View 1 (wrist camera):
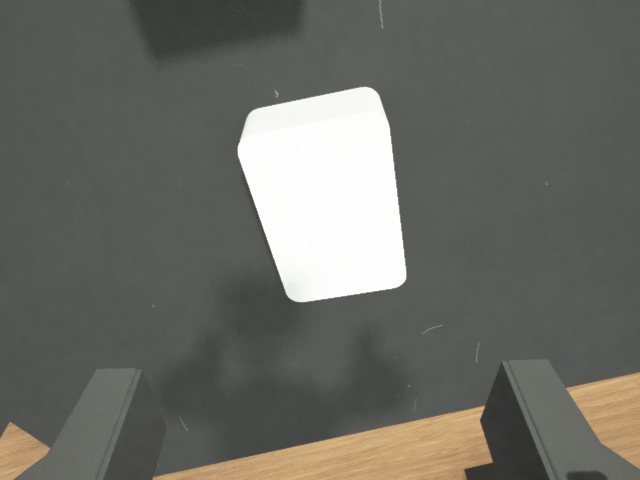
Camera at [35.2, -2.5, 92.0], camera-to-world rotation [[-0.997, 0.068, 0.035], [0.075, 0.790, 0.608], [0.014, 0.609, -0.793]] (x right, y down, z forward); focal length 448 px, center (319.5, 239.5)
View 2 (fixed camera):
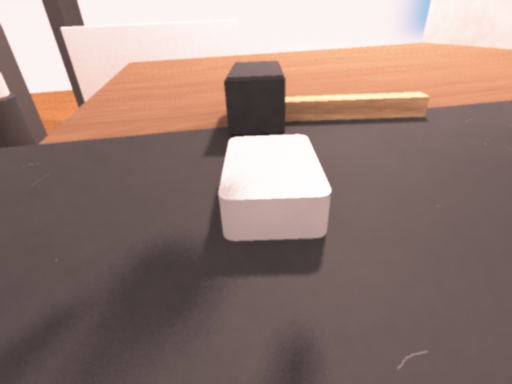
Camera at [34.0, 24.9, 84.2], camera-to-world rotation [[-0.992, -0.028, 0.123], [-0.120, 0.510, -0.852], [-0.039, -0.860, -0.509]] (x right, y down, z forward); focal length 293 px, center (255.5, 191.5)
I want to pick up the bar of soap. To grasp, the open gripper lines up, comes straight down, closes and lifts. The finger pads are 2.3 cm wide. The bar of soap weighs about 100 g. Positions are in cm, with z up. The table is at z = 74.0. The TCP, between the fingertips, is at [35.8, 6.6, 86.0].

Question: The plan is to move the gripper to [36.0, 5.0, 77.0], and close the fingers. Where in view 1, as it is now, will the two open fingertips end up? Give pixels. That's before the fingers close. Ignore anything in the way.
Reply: [205, 155] and [415, 150]

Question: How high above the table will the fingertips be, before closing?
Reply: 3.0 cm

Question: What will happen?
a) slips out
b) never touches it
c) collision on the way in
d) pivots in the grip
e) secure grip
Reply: b
